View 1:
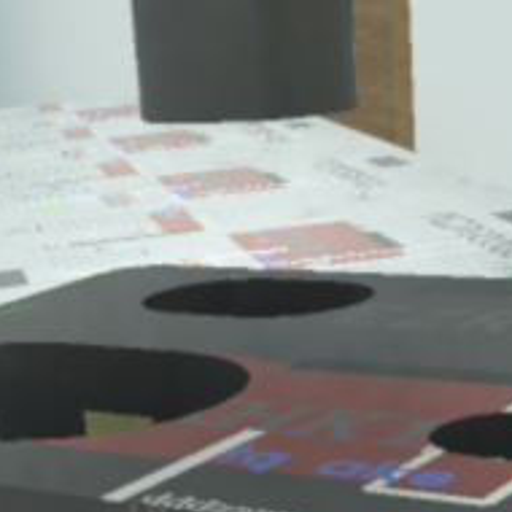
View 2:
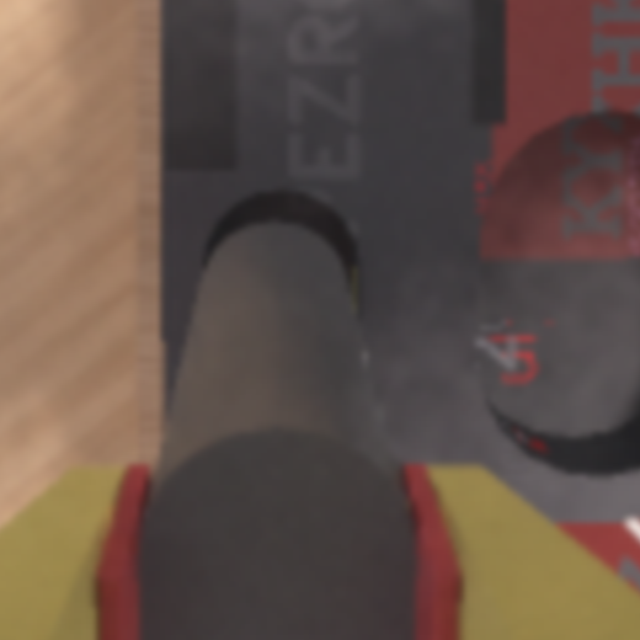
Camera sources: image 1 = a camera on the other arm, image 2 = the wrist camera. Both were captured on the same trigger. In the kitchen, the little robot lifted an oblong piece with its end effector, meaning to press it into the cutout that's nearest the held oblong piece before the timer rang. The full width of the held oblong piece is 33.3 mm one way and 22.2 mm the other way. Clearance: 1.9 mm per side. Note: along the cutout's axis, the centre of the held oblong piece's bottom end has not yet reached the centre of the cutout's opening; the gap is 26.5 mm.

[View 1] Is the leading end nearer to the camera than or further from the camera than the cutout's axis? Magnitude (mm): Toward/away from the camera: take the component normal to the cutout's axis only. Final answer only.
further, 1.1 mm
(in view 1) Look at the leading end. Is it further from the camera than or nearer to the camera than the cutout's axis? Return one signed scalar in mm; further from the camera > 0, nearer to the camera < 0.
+1.1
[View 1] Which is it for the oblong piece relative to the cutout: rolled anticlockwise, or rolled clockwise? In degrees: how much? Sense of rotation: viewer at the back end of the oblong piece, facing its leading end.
0°
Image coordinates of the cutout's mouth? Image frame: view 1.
[256, 296]
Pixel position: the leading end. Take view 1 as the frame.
[247, 113]
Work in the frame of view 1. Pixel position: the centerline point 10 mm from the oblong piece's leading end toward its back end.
[242, 40]
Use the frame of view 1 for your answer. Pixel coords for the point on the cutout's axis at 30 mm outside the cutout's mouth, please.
[241, 89]
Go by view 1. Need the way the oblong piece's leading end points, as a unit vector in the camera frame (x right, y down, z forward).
[0.09, 0.92, 0.37]
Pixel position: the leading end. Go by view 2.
[274, 331]
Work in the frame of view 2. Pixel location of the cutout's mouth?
[281, 300]
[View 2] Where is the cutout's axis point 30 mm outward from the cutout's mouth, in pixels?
[283, 335]
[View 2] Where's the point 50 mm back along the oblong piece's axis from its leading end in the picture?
[275, 408]
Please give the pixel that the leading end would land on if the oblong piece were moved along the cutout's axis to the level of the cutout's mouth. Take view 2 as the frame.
[273, 301]
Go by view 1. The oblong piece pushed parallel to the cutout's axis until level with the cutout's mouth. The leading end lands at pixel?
[260, 295]
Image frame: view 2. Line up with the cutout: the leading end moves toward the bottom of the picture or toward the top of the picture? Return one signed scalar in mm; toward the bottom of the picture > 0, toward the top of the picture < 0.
-0.1
